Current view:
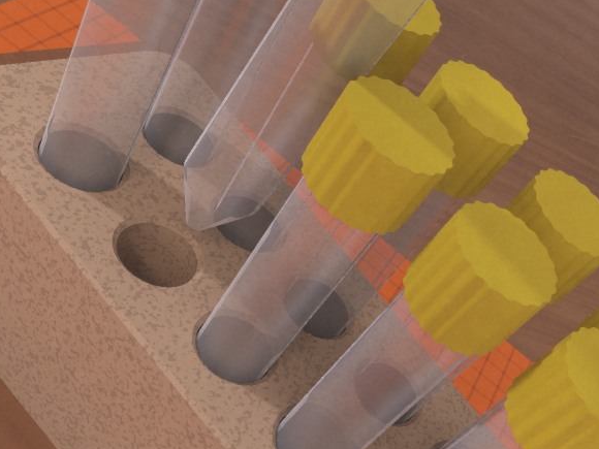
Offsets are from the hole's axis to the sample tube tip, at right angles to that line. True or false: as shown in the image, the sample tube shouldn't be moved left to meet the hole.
False
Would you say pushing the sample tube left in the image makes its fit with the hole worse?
No
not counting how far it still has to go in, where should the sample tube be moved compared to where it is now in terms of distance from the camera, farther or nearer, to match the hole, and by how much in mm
nearer, 2 mm
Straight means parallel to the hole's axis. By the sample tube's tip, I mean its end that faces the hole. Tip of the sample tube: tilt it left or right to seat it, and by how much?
Right by 4°
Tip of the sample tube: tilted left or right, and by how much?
Left by 4°
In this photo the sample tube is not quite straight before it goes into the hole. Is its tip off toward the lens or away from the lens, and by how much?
Away from the lens, 4°
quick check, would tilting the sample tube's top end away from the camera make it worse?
no
